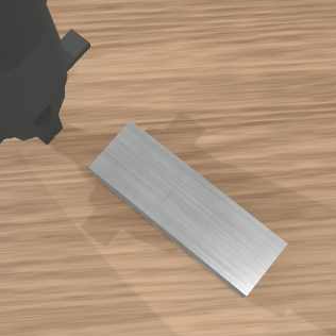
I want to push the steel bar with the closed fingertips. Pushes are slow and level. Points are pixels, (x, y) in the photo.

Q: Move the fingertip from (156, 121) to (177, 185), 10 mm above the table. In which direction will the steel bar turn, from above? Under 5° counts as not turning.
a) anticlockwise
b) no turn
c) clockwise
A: a
